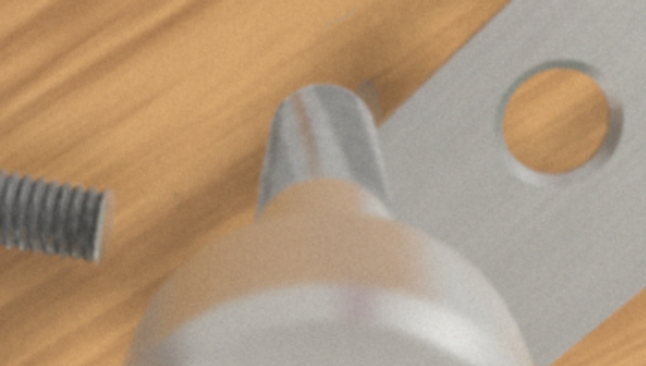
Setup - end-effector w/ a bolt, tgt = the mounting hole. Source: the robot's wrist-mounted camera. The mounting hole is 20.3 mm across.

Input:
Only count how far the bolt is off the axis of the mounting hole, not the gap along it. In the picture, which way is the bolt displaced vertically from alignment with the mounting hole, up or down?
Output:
Down

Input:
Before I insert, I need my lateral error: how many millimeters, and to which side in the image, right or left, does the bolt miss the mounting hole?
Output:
44.0 mm, left

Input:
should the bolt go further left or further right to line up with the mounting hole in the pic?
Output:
further right

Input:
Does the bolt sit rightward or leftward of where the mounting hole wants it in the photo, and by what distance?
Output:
Leftward, 44.0 mm
